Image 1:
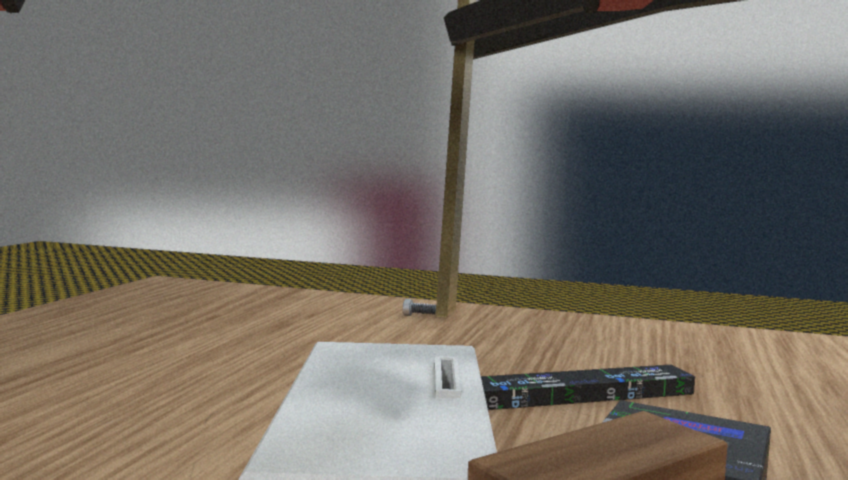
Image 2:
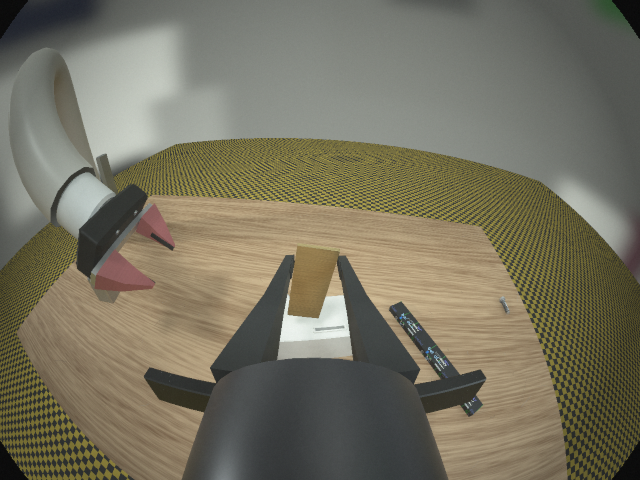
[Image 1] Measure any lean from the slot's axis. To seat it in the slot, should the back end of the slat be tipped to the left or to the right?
left
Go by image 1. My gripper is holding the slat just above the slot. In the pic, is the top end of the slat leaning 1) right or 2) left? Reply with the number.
1
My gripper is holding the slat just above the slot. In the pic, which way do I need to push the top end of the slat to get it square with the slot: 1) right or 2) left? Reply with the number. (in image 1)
2
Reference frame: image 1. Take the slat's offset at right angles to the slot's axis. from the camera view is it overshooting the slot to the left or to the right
to the left
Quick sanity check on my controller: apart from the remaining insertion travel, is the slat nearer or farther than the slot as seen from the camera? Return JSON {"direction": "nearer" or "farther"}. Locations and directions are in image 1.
{"direction": "nearer"}
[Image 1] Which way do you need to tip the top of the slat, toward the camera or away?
toward
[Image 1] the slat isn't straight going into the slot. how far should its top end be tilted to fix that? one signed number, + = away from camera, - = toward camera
-9.1°
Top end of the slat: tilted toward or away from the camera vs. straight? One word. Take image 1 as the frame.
away
